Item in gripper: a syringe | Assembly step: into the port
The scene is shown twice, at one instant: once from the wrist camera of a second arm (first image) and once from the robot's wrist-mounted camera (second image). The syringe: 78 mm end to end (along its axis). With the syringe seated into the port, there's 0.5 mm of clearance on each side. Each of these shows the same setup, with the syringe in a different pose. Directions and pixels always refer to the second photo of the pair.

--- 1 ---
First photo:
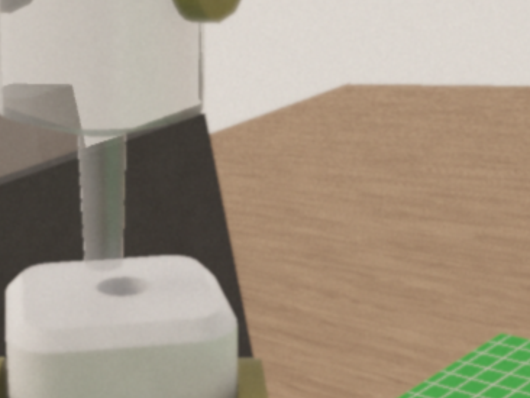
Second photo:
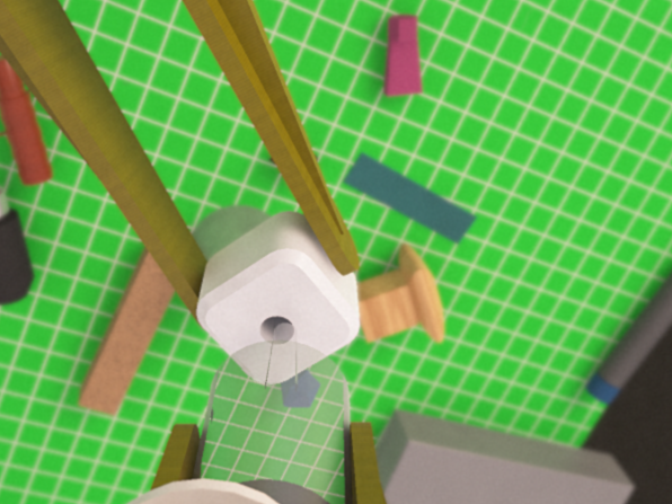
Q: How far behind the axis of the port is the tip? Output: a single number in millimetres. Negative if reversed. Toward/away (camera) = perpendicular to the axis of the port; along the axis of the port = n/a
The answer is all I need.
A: -1.6

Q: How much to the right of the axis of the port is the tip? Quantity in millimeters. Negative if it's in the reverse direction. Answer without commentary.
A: 1.6

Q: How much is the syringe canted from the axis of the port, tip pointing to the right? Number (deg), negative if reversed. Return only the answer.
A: 1

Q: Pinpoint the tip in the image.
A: (285, 332)

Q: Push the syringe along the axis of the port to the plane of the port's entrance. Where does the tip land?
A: (285, 323)

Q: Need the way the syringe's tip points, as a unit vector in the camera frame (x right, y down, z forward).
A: [0.01, -0.47, 0.88]

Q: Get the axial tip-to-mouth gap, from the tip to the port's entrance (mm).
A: 2.9

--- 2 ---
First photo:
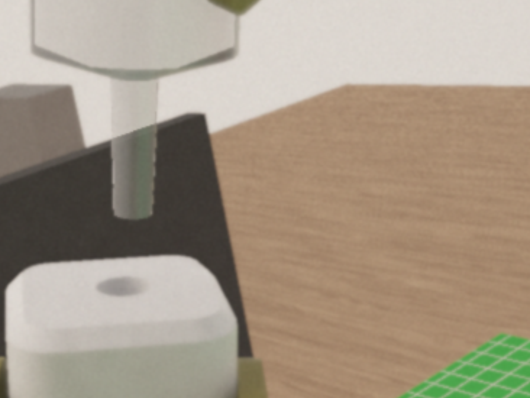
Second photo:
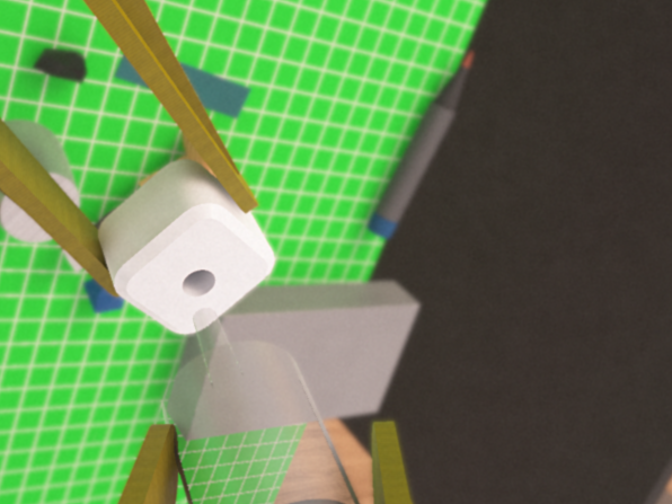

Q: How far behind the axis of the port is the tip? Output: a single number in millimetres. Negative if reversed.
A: -0.4

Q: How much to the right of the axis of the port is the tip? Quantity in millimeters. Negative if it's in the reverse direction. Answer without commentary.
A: -1.5

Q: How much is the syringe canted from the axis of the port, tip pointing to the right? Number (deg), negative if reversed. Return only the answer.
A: 2

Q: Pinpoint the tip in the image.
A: (204, 316)

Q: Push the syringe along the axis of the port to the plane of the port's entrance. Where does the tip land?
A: (190, 285)

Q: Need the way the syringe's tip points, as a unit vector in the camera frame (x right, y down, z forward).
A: [-0.34, -0.59, 0.73]

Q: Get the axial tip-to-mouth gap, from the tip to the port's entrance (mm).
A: 9.3

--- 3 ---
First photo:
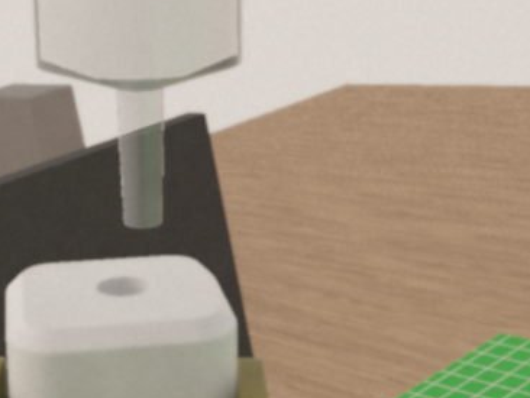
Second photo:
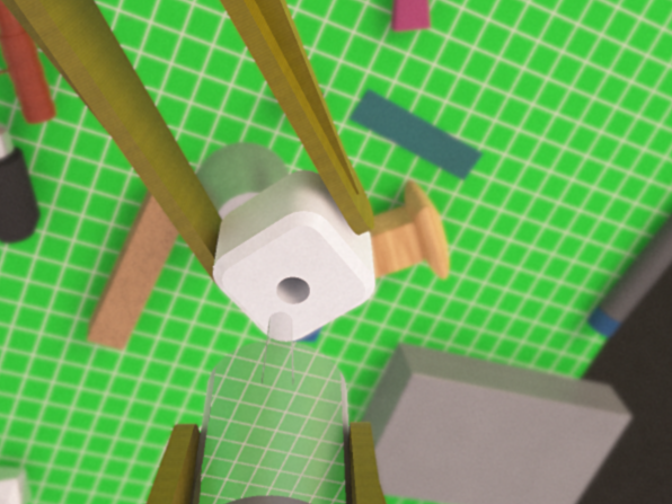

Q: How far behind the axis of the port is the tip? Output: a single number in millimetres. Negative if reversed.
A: 1.3

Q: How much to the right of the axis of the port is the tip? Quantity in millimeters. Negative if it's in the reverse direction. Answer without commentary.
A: -2.1

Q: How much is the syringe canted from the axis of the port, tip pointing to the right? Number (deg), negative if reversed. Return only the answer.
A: 0

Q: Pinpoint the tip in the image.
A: (280, 321)

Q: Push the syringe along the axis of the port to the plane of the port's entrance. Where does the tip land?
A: (281, 295)

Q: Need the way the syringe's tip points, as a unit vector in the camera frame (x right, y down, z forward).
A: [-0.01, -0.55, 0.83]

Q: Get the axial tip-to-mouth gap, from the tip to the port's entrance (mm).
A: 7.9

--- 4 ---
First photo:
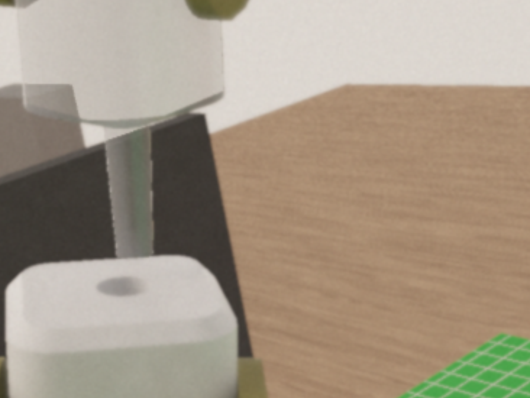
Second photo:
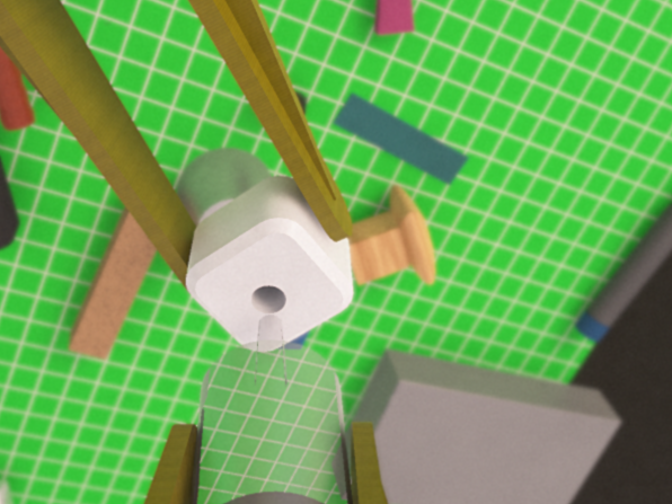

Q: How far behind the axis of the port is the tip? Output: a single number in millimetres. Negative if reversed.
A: 3.4

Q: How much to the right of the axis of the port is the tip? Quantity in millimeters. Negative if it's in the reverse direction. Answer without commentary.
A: 0.5

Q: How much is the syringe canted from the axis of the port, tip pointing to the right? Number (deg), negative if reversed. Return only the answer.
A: -2

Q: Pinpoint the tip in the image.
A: (270, 324)

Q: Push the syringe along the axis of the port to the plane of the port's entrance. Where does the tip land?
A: (270, 314)

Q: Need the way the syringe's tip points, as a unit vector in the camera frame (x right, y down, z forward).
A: [-0.06, -0.53, 0.84]

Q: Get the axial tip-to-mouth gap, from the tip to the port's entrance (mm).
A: 2.9

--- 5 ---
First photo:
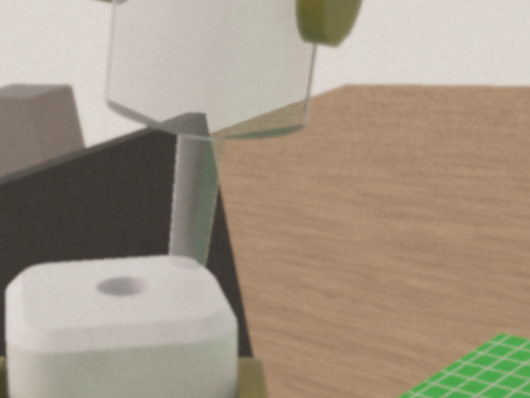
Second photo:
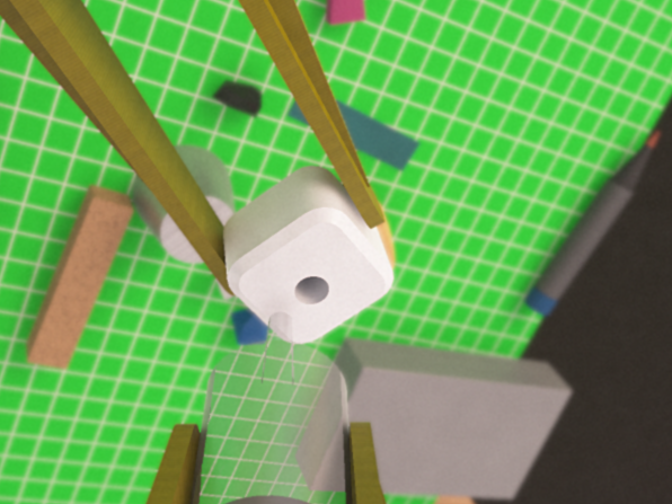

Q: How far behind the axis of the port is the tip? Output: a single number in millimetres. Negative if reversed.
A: 3.7

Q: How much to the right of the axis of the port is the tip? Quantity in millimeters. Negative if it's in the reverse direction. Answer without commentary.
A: -6.8

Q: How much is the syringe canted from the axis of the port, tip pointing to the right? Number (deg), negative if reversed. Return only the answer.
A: 8

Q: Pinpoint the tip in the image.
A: (280, 321)

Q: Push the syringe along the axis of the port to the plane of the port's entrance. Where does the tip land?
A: (279, 312)

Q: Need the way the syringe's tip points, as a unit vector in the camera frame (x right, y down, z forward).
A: [-0.01, -0.55, 0.83]

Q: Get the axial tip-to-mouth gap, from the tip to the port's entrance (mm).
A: 2.5
